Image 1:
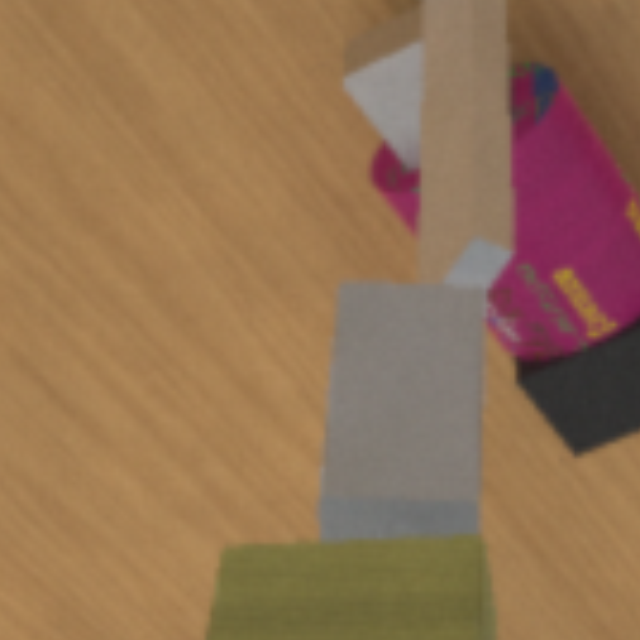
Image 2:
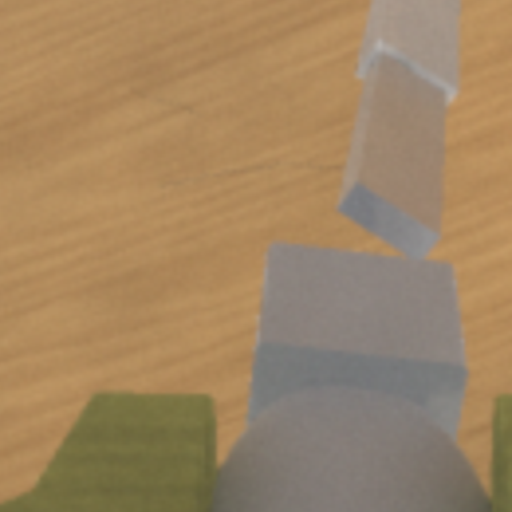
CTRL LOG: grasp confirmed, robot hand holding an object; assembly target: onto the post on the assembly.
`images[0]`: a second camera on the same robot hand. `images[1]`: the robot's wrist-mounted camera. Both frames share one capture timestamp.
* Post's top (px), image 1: (465, 286)
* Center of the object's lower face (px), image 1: (411, 360)
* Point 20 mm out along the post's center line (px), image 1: (466, 496)
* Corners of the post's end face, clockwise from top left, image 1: (474, 236), (514, 252), (456, 333), (417, 318)
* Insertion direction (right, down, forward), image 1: [-0.03, -0.78, 0.63]
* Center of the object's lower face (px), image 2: (354, 304)
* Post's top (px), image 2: (388, 223)
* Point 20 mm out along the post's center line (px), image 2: (376, 319)
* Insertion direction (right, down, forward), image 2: [0.06, -0.25, 0.97]
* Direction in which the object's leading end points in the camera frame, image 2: [0.00, -0.29, 0.96]
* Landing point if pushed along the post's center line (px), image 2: (361, 259)
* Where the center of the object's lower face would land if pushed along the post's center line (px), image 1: (413, 265)

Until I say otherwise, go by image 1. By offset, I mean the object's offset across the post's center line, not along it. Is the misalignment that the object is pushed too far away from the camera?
No

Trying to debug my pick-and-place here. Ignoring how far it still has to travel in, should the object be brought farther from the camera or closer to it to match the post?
Farther

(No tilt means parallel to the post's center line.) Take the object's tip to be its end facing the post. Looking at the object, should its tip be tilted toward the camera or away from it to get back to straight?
away

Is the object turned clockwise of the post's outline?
No.

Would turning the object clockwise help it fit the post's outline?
Yes.

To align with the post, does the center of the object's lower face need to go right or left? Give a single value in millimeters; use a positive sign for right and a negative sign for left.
4

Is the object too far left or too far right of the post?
left
